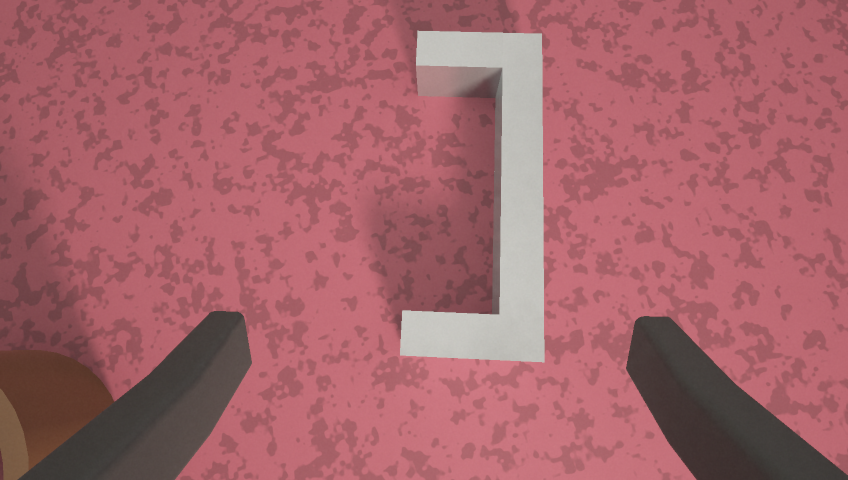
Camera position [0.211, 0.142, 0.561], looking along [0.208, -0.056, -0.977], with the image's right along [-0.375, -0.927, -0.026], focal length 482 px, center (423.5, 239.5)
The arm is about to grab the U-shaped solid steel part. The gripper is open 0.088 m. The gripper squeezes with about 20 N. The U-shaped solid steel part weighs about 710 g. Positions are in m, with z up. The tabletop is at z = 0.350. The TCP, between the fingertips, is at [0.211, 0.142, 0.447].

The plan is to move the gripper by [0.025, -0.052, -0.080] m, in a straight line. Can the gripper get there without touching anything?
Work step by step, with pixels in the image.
Path of the gripper's tip: [437, 343] to [532, 237]
Height above the table: 0.097 m to 0.017 m
Nothing is in the way.
Answer: Yes

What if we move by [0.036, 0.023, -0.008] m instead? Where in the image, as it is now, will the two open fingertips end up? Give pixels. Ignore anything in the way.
[136, 246] and [471, 248]

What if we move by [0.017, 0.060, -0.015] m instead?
[34, 368] and [368, 373]

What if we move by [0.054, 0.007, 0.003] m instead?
[150, 146] and [505, 146]

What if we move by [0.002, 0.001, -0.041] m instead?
[292, 336] and [572, 340]

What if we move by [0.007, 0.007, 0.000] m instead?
[209, 324] and [586, 329]

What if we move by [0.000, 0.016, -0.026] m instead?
[231, 362] and [542, 367]

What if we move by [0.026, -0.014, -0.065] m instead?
[327, 263] and [563, 265]

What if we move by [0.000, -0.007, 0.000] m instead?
[276, 329] and [657, 334]
